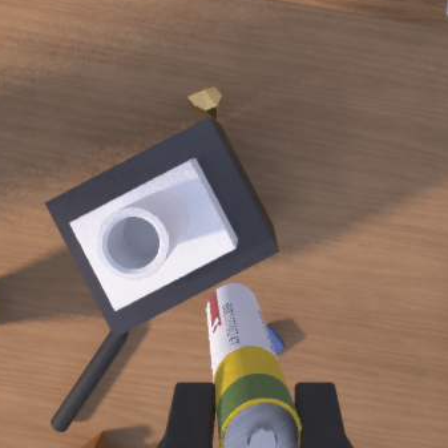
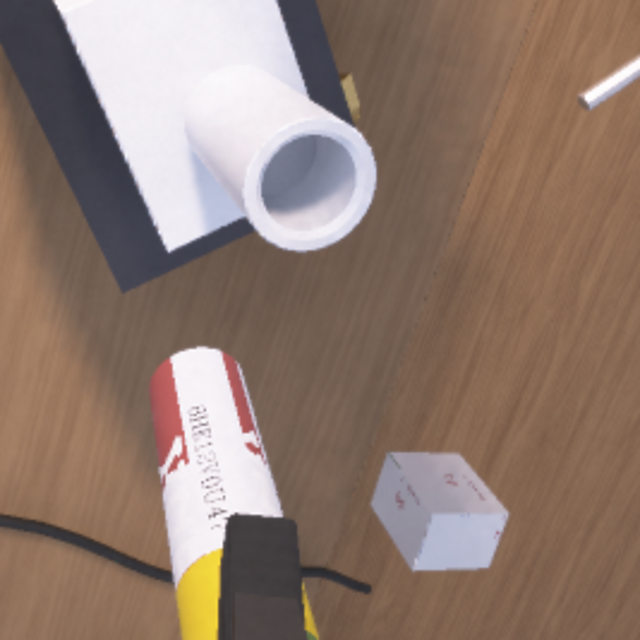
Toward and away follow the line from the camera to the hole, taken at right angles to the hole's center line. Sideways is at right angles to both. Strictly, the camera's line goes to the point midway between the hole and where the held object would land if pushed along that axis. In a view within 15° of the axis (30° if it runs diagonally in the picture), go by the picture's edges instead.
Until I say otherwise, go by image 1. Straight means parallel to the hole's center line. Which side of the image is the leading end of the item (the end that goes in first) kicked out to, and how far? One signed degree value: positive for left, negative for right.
9.5°

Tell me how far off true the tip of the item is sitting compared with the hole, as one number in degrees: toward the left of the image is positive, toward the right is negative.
9.5°

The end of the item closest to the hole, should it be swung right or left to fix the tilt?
It should be swung right.

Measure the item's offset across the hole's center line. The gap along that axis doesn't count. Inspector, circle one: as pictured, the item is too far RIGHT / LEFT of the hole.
Right

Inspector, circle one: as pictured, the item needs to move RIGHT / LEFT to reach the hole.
Left

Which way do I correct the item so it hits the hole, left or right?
left
